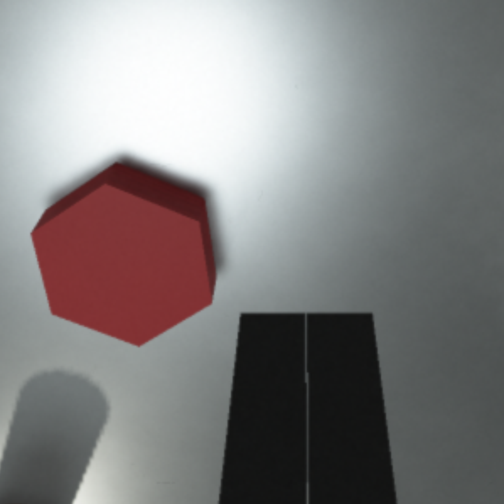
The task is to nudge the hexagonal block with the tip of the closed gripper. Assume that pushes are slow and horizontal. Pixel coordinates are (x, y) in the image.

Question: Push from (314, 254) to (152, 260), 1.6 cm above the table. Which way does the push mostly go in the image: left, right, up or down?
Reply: left

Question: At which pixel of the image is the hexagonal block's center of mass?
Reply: (127, 256)

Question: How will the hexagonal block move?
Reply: It slides along with almost no turn.
